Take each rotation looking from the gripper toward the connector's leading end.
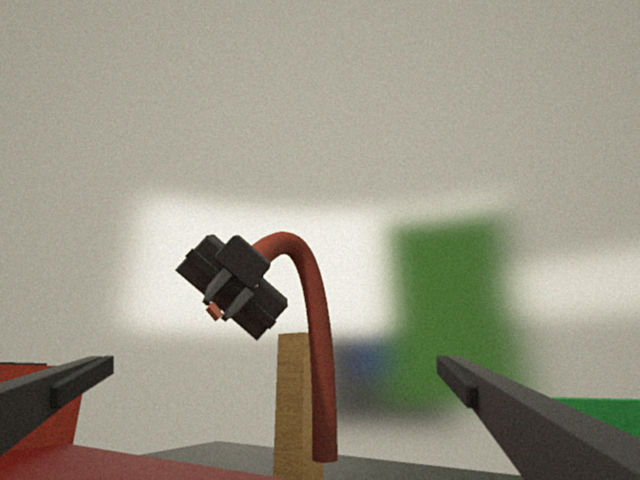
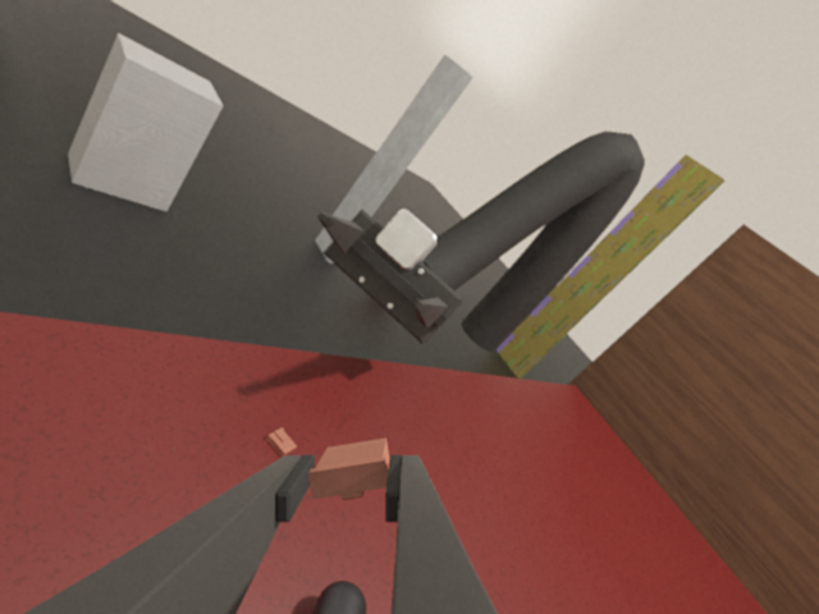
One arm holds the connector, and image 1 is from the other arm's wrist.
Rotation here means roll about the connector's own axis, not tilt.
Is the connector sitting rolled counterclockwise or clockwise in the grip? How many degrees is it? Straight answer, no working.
9 deg counterclockwise
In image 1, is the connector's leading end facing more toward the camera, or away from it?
toward
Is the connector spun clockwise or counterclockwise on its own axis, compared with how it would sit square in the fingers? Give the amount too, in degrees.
9 deg counterclockwise
